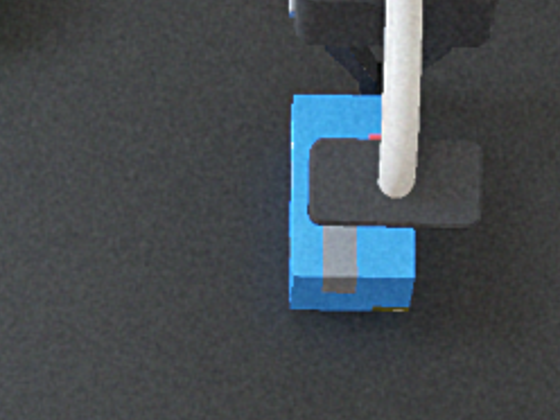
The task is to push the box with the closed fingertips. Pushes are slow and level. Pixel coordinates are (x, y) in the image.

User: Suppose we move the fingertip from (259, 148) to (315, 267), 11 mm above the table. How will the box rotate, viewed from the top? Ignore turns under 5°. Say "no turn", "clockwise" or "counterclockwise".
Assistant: counterclockwise
